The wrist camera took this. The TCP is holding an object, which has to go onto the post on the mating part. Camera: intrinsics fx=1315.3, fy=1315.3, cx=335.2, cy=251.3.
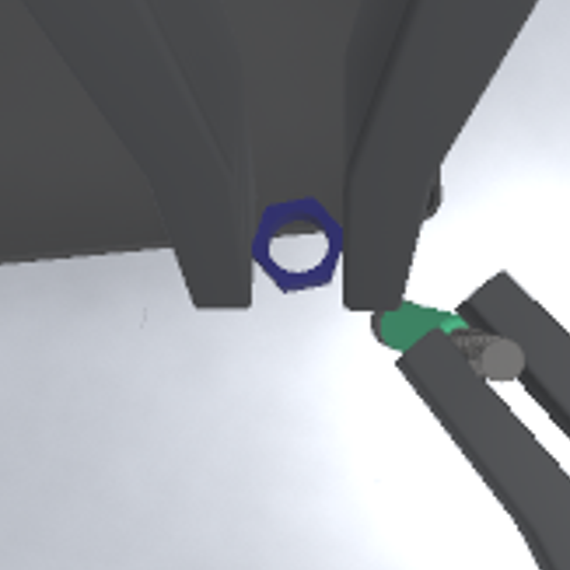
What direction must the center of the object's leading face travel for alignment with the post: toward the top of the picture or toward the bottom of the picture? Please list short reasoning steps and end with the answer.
Leading end at (299, 249), post at (502, 361)
Gap along the axis ≈ 7.7 mm
Pushed straight on, it lands at (292, 249)
Its miss has a component of 113.2 px toward the top of the picture
Scale that way ≈ 8.02 px/mm
Offset = 113.2 / 8.02 = 14.1 mm
=> down
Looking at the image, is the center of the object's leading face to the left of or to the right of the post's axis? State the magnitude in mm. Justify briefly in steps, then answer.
Leading end at (299, 249), post at (502, 361)
Gap along the axis ≈ 7.7 mm
Pushed straight on, it lands at (292, 249)
Its miss has a component of 209.8 px to the left
Scale that way ≈ 7.9 px/mm
Offset = 209.8 / 7.9 = 26.6 mm
=> 26.6 mm left
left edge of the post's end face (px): (480, 361)
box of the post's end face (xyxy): [480, 338, 524, 383]
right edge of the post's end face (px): (525, 360)
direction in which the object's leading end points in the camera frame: [0.00, 0.17, 0.98]
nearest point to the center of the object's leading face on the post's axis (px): (519, 366)
